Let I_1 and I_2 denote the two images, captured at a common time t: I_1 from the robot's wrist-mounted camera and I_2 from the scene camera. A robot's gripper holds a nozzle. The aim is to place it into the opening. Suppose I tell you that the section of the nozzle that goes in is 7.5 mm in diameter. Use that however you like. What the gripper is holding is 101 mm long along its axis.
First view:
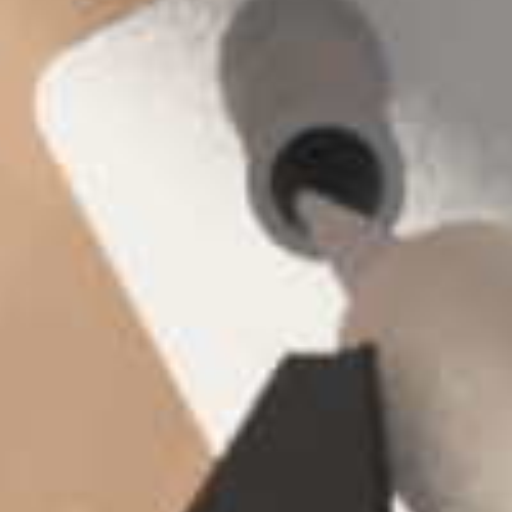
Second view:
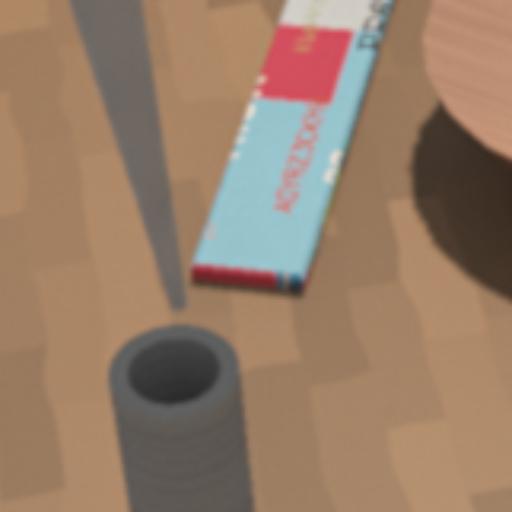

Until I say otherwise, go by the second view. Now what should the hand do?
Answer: Swing the nozzle's tail end 4° right and 5° to the far side, pivoting on its leading end. Move the nozzle 1.1 mm left and 1.1 mm to the near side. Then guide it straight in.
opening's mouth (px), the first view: (326, 182)
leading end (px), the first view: (307, 202)
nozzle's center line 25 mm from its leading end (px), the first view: (367, 260)
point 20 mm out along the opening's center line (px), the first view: (339, 234)
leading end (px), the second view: (178, 304)
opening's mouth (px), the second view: (173, 370)
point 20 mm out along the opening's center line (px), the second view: (150, 193)
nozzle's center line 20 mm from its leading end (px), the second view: (138, 135)
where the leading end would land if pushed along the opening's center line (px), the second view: (186, 360)
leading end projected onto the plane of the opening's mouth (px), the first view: (304, 186)
